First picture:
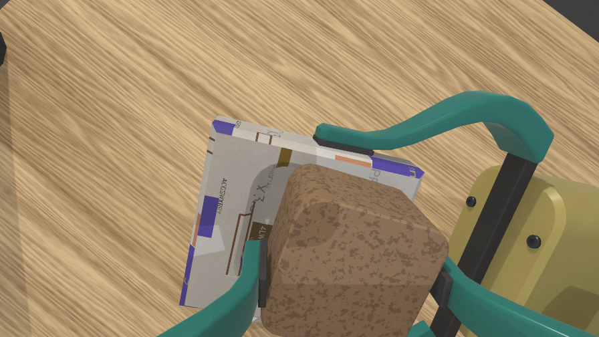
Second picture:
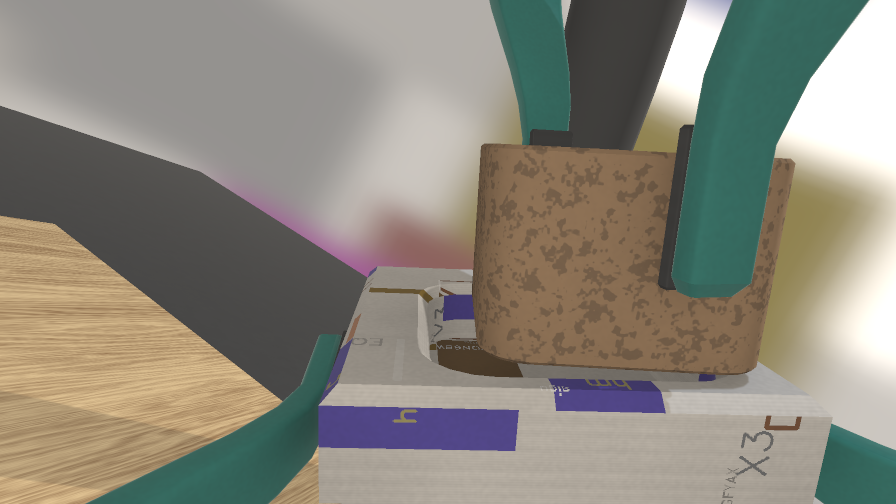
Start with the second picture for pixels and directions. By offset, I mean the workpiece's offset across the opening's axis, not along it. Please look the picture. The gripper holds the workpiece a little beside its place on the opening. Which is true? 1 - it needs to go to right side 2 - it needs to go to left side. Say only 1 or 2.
2

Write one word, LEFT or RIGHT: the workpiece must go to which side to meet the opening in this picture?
LEFT

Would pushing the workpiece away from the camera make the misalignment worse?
No

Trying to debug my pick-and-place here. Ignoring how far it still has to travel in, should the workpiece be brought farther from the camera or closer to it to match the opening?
Farther
